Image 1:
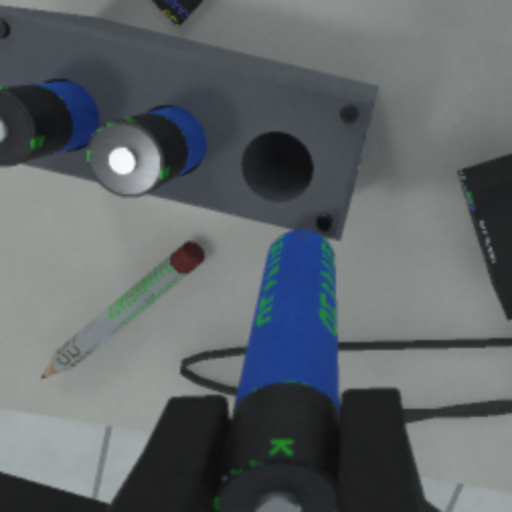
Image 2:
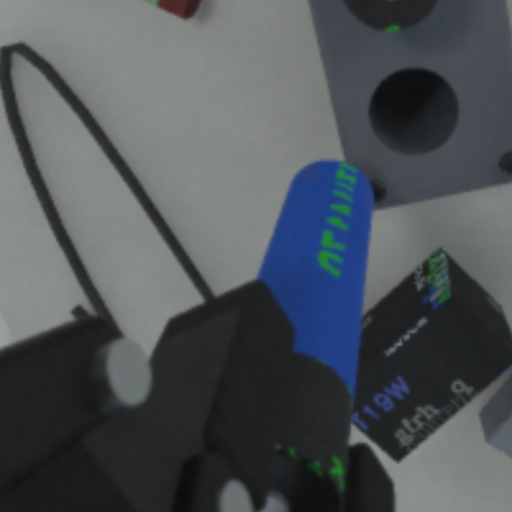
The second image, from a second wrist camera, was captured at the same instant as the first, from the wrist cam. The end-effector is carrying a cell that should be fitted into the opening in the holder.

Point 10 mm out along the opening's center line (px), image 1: [268, 176]
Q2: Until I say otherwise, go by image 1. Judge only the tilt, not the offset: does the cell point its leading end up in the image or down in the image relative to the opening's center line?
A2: Up
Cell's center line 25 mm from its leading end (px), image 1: [295, 319]
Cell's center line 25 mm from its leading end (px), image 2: [314, 272]
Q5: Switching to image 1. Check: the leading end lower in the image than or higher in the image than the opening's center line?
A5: Lower
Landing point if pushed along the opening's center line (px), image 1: [306, 247]
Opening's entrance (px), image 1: [277, 167]
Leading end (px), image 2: [331, 196]
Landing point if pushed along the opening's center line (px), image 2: [333, 184]
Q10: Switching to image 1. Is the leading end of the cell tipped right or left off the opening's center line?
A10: Left
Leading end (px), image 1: [301, 258]
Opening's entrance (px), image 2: [414, 112]
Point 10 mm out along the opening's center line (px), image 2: [417, 123]
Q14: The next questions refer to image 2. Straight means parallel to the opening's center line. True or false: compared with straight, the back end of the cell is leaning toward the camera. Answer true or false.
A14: false
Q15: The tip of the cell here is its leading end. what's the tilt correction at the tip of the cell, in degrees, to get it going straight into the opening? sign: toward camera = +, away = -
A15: -9.6°
